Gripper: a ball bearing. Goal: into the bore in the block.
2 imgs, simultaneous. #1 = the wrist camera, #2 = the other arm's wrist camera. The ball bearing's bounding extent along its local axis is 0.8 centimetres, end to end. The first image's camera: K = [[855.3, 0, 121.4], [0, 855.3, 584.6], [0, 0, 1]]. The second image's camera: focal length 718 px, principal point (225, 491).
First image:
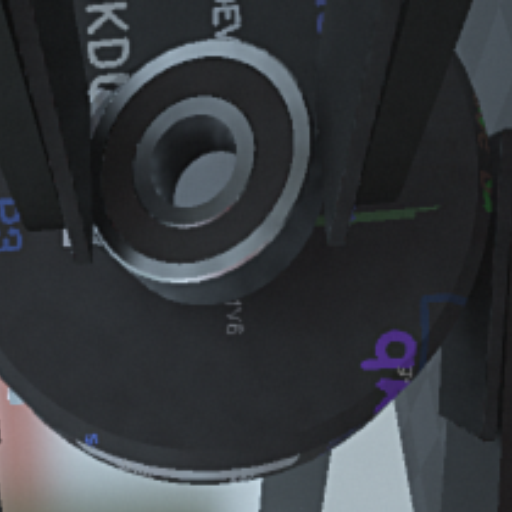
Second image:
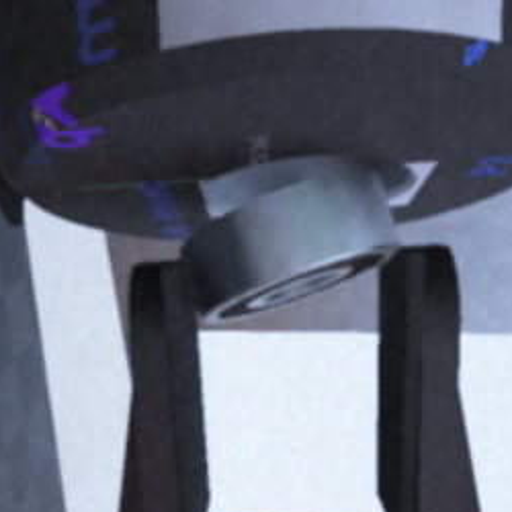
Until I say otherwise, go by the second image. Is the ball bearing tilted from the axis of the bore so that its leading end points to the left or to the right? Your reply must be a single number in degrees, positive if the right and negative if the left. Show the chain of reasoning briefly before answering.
Leading end at (277, 219)
10 mm back along its center line: (303, 300)
If it were straight, that would be at (280, 305)
The difference has a component of 23.0 px to the right
At about 8.33 px/mm, that's 23.0 / 8.33 = 2.8 mm
Its rear end leans asin(2.8 / 10) = 16° that way, so its leading end points to the left
Final answer: -16
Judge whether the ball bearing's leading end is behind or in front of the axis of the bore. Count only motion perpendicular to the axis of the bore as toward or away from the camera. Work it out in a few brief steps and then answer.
The second image: leading end at (277, 219), bore at (307, 191)
The first image: leading end at (213, 194), bore at (178, 166)
Let g be the gap along the axis, d the offset away from the second image's camera, and s the offset to the right in the second image
s ≈ -3.7 mm
In the second image it looks 2.9 mm out along the axis: 0.97 g + 0.25 d = 2.9
In the first image it looks -3.2 mm out along the axis: 0.44 g + 0.9 d - 0.02 s = -3.2
Solving: g = 4.5 mm, d = -5.8 mm
Final answer: In front
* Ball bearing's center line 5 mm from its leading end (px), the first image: (201, 175)
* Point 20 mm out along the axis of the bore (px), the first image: (172, 64)
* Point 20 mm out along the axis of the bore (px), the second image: (312, 352)
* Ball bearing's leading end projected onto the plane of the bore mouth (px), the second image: (276, 180)
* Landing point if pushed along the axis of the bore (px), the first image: (213, 211)
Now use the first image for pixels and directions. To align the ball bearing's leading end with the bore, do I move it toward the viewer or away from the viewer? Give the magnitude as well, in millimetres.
5.6 mm away
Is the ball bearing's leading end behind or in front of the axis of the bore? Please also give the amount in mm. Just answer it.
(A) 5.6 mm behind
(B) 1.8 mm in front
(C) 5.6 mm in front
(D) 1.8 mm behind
C
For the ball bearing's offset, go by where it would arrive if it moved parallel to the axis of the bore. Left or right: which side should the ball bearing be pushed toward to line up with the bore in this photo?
left
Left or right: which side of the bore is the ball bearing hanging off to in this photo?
right
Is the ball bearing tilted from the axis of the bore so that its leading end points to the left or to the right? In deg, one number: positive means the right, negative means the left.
16
